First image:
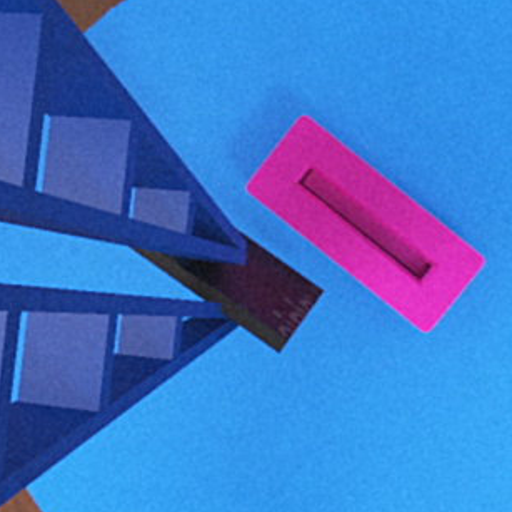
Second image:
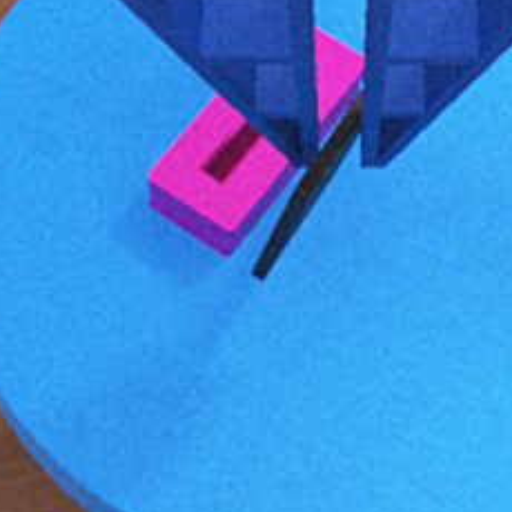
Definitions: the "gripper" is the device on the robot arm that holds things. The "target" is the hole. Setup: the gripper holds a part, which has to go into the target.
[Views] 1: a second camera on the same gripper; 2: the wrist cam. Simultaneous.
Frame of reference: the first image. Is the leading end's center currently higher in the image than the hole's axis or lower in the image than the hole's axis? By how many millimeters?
lower, 4.3 mm

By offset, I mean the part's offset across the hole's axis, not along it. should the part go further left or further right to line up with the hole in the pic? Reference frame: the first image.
further right

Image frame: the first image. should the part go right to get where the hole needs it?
yes

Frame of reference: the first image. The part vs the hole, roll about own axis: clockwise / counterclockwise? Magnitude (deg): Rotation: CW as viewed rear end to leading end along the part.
counterclockwise, 3.5°

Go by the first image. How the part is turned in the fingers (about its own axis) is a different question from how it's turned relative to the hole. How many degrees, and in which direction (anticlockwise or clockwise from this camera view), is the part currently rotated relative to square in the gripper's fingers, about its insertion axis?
30.5°, clockwise

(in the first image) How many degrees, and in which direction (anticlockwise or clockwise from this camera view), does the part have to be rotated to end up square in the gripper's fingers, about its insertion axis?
30.5°, anticlockwise

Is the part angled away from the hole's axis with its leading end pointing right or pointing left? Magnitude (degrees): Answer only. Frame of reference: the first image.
right, 5.2°

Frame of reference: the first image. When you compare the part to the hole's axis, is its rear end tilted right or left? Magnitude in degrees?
left, 5.2°

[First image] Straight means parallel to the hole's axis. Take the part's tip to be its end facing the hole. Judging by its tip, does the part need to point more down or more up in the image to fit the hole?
down
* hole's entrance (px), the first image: (365, 224)
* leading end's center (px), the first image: (259, 251)
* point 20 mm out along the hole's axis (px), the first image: (363, 229)
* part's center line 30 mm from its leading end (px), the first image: (209, 288)
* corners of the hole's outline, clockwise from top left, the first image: (309, 167), (433, 266), (420, 281), (297, 182)
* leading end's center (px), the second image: (299, 213)
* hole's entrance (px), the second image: (261, 116)
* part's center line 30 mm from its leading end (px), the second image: (348, 125)
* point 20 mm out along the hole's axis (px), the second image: (272, 40)
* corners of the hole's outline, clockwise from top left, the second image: (299, 55), (316, 65), (221, 180), (204, 169)
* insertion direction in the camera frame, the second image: [-0.14, 0.47, 0.87]
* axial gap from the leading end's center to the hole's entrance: 0.5 mm
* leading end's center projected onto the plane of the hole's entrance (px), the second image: (299, 215)
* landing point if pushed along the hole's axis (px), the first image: (259, 251)
